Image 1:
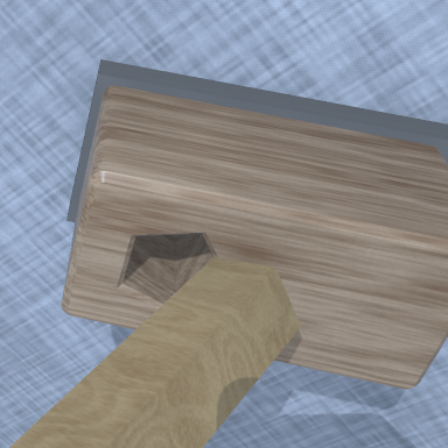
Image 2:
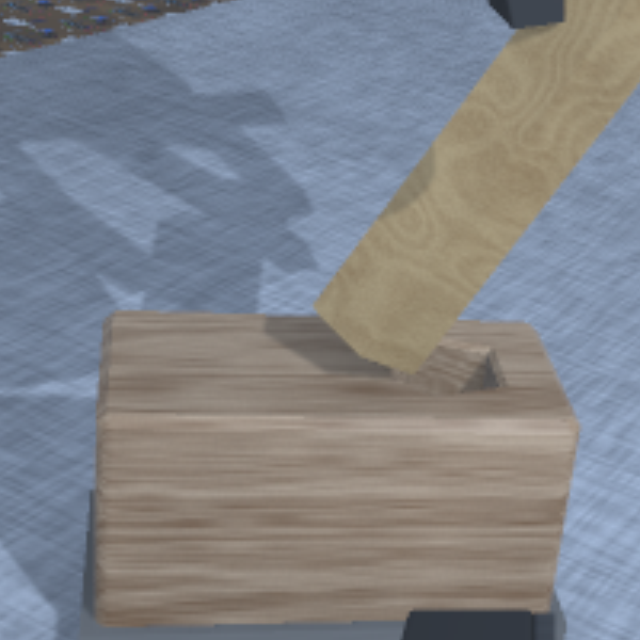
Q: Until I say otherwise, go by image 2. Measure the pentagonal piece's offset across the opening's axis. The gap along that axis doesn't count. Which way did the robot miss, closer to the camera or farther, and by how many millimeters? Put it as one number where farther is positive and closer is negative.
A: -4.6 mm
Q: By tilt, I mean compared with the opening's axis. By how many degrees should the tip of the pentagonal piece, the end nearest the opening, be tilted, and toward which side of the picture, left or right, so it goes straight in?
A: 30° to the right
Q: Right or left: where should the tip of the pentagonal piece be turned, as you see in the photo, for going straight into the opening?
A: right
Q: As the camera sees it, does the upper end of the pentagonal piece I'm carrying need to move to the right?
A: No
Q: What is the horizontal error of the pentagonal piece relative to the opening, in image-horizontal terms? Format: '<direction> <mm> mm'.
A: left 13.0 mm
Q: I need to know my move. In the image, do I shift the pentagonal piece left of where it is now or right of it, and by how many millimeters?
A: Right of it, 13.0 mm
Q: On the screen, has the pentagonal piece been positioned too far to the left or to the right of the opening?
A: It has been positioned too far to the left.
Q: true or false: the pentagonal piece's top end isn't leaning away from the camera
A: false
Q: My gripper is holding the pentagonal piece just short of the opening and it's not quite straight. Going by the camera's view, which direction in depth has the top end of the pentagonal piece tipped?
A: Away from the camera
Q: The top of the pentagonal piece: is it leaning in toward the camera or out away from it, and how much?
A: Out away from the camera, 7 degrees
